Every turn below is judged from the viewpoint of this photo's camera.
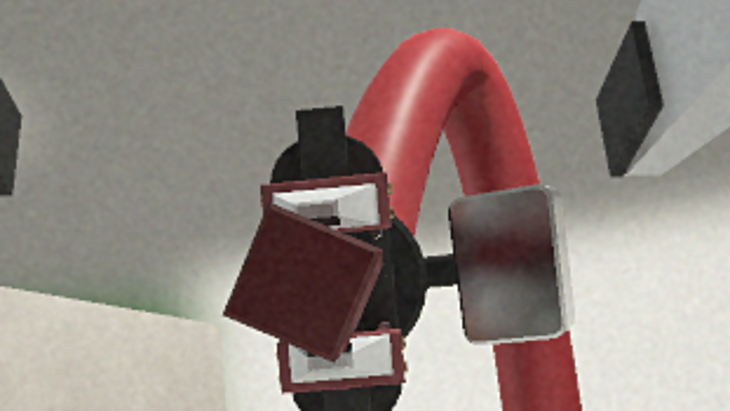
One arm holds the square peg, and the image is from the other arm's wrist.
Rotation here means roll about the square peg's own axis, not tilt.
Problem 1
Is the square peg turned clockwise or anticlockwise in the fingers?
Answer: Clockwise
